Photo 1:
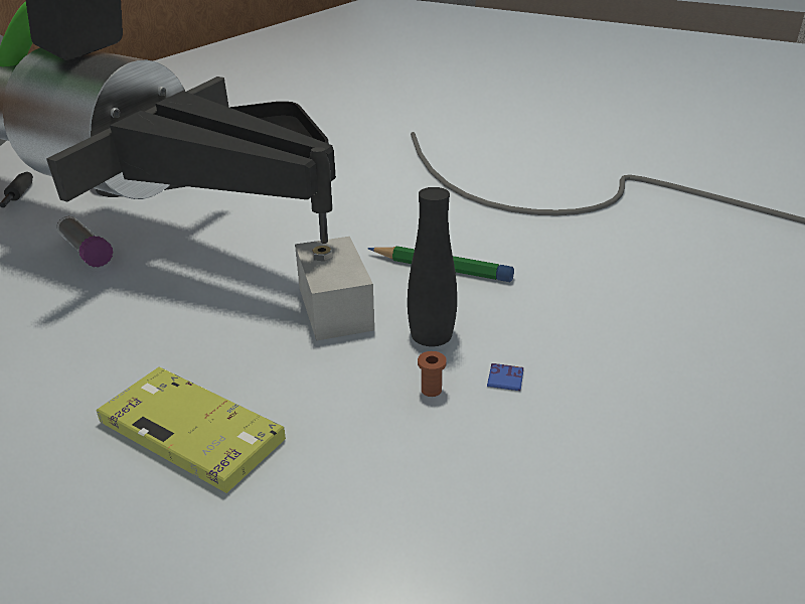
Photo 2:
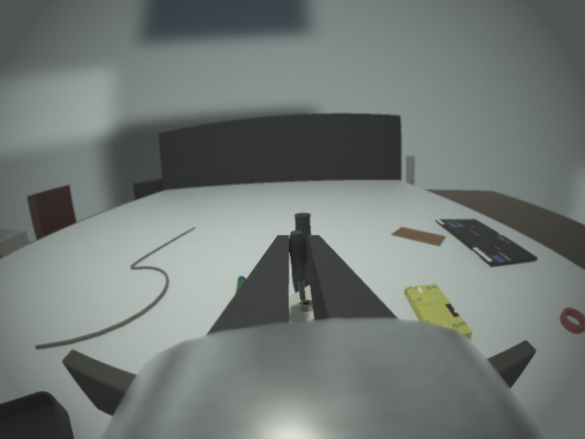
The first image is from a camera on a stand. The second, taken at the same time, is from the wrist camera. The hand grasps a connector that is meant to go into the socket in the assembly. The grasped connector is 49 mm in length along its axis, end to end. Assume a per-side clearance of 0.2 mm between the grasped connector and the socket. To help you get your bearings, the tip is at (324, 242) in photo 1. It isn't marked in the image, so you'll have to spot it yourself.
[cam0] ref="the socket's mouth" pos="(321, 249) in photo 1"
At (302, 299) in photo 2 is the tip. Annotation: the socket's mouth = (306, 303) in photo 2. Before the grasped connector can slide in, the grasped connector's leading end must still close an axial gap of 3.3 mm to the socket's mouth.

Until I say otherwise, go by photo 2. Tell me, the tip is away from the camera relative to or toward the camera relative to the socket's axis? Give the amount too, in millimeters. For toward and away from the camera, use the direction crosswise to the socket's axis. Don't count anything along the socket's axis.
0.3 mm away
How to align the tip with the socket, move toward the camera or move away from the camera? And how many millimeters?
0.3 mm toward
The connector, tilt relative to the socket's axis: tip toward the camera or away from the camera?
away
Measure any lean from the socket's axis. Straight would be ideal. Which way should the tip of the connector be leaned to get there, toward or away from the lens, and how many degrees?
Toward the lens, 2°
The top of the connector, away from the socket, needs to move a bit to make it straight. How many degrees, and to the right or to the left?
3° to the right
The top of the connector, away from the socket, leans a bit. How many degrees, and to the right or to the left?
3° to the left
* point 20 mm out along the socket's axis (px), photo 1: (318, 214)
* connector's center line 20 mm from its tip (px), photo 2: (300, 274)
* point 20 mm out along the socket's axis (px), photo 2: (305, 278)
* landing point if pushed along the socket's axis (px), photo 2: (302, 303)
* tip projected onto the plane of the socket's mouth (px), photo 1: (324, 248)
